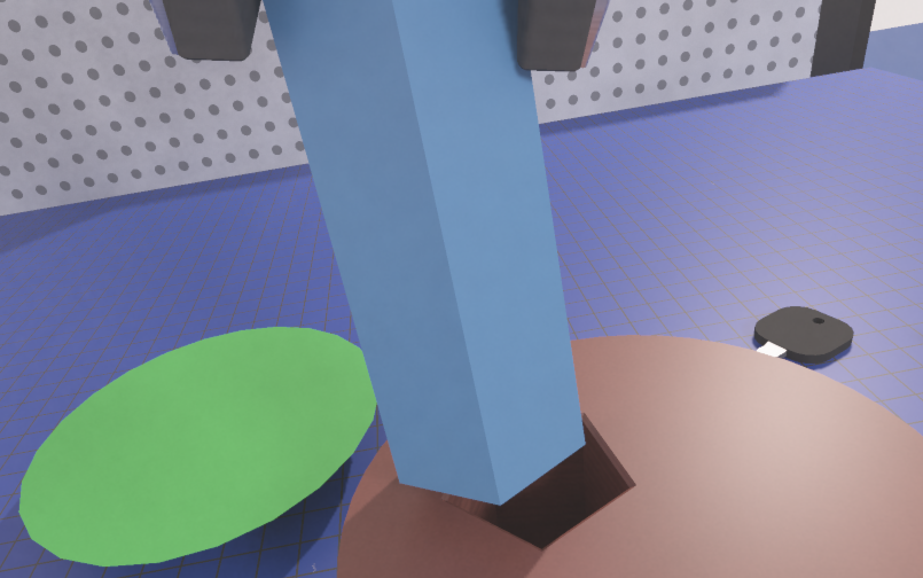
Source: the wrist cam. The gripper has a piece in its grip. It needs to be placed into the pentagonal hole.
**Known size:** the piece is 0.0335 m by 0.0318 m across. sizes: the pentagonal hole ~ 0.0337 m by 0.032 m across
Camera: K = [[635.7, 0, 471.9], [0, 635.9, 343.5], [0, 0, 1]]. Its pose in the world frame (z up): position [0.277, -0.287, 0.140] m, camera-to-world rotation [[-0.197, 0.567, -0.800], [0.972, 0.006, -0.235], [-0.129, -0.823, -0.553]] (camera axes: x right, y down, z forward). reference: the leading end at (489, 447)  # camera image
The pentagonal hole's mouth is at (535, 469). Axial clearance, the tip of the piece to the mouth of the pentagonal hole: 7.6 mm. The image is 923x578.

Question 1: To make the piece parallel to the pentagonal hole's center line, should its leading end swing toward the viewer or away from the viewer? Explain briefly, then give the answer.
If it were straight, the piece would be seen about 47° from end-on
It's seen about 58° from end-on
Its back end leans 58 - 47 = 11° away from the viewer, so its leading end points toward the viewer
Final answer: Away
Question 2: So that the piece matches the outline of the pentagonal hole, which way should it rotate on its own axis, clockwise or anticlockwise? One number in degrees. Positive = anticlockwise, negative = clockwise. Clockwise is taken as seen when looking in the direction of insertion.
-8
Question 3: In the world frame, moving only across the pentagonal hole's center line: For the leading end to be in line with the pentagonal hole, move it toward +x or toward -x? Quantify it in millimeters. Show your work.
Move to the right ≈ 8.0 mm, along [-0.24, 0.97, 0.00]
Move away from the viewer ≈ 0.7 mm, along [-0.97, -0.24, 0.00]
x: 8.0 × -0.24 + 0.7 × -0.97 = -2.6 mm
Final answer: 2.6 mm -x
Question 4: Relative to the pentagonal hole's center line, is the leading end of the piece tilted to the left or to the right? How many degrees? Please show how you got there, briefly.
Leading end at (489, 447)
50 mm back along its center line: (430, 174)
If it were straight, that would be at (449, 187)
The difference has a component of 19.6 px to the left
At about 6.76 px/mm, that's 19.6 / 6.76 = 2.9 mm
Its back end leans asin(2.9 / 50) = 3° that way, so its leading end points to the right
Final answer: 3° right
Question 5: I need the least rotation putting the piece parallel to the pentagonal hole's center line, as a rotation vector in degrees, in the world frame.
[-6, 10, 0]
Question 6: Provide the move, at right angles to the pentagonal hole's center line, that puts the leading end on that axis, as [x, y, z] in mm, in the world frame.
[-2.5, 7.6, 0.0]
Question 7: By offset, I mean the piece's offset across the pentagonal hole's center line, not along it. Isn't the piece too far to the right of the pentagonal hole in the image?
No
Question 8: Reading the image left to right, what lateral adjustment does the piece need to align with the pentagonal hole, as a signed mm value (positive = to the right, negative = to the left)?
+8.0 mm
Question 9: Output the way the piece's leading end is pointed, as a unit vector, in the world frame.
[0.17, 0.10, -0.98]
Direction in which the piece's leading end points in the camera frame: [0.19, 0.91, 0.38]
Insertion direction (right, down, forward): [0.13, 0.82, 0.55]
